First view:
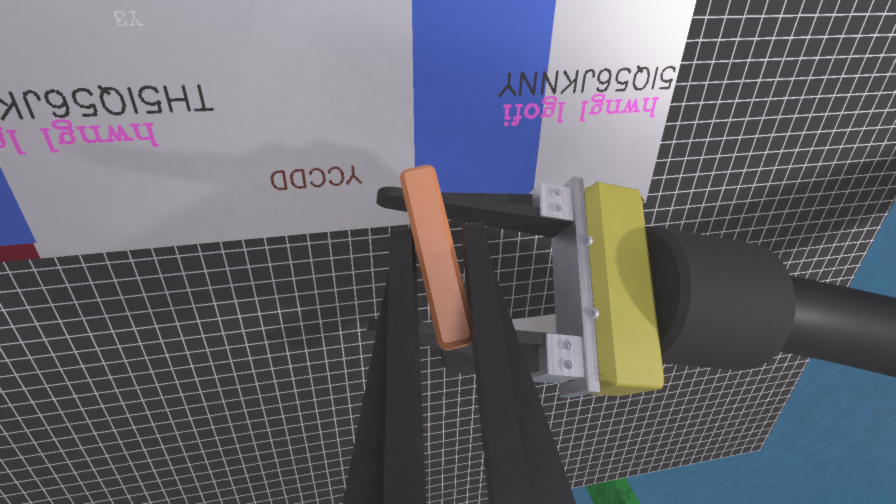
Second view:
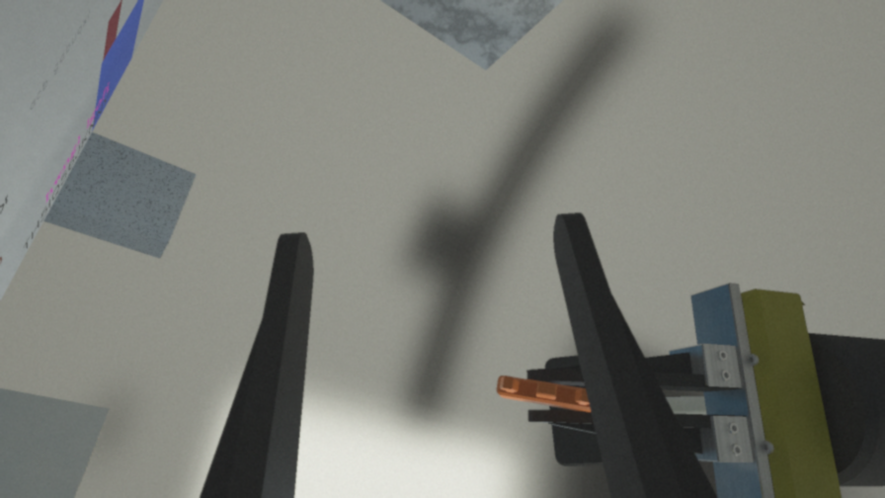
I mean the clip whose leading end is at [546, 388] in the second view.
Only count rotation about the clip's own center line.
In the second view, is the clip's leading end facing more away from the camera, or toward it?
Toward
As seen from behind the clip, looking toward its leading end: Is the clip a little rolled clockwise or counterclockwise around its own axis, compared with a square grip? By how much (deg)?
Counterclockwise, 9.0°
